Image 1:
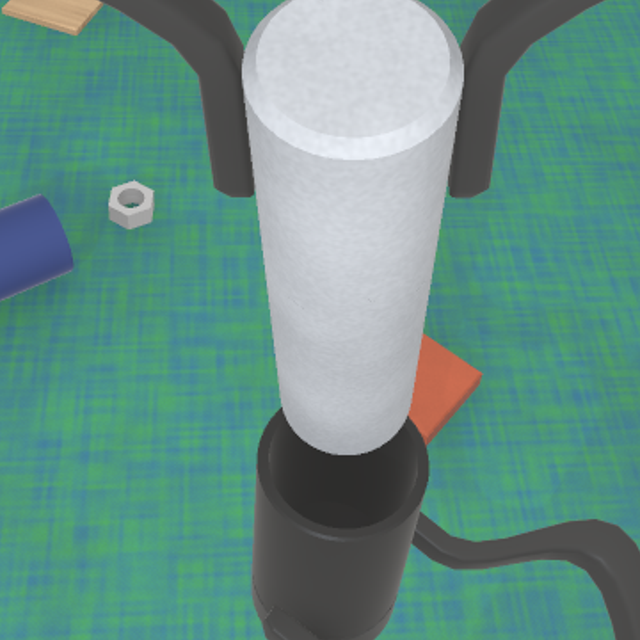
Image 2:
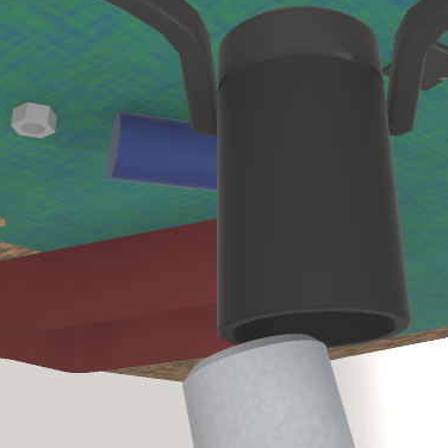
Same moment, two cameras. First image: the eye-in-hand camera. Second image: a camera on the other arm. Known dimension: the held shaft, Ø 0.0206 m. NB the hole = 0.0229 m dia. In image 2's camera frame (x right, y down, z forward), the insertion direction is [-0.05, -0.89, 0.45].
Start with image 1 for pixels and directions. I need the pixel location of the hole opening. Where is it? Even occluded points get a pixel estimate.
(343, 458)
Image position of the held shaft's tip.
(346, 394)
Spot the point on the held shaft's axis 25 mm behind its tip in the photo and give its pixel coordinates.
(347, 328)
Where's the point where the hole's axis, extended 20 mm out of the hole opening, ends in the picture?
(355, 385)
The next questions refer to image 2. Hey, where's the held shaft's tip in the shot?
(253, 357)
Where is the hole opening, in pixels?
(314, 331)
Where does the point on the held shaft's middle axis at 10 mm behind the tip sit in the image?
(270, 430)
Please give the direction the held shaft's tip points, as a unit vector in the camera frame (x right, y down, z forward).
[-0.27, -0.83, 0.49]
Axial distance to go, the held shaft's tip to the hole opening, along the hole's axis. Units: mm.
2 mm
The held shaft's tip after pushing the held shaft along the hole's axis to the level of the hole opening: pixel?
(252, 342)
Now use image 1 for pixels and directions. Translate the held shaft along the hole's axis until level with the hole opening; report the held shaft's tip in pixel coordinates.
(344, 401)
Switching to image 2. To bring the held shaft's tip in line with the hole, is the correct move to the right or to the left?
Right
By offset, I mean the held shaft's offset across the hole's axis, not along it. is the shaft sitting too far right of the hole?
no
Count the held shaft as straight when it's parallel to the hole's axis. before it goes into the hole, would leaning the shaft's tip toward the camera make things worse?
no
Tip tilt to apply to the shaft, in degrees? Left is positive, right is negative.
-12.5°
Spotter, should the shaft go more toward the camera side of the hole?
Yes
